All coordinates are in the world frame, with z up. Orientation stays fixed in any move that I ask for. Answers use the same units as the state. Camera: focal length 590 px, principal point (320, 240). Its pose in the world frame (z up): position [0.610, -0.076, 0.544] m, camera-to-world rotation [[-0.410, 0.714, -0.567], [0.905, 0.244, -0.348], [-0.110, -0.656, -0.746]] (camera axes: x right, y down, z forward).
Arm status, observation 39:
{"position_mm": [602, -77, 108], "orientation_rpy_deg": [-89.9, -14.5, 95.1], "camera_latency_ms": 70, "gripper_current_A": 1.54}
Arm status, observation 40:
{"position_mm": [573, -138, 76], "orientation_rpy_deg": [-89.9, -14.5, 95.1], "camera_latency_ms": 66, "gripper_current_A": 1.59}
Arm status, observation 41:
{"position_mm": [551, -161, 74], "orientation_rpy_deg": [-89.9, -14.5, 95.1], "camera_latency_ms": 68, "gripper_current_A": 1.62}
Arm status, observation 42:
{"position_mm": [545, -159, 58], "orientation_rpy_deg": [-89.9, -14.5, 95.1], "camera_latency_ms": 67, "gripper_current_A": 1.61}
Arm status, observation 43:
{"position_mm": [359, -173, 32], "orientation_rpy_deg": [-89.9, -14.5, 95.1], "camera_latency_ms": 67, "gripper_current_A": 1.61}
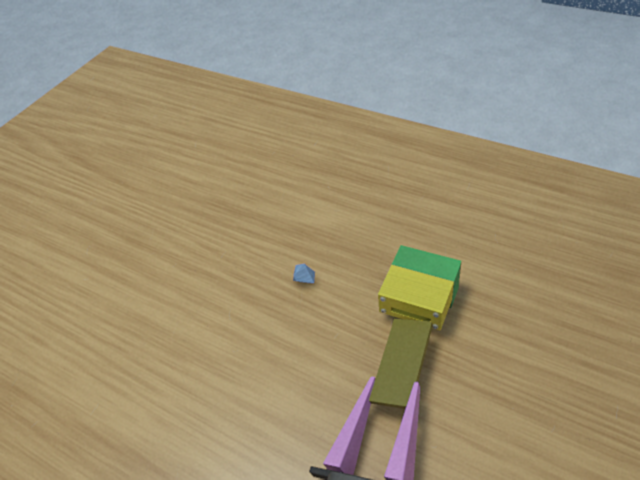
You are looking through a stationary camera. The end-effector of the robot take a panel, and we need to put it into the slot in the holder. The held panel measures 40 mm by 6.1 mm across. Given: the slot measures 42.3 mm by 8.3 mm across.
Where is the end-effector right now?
[359, -173, 32]

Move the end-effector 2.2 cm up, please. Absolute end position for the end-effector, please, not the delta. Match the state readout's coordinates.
[359, -173, 54]

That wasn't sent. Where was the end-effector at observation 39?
[602, -77, 108]

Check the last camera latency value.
67 ms
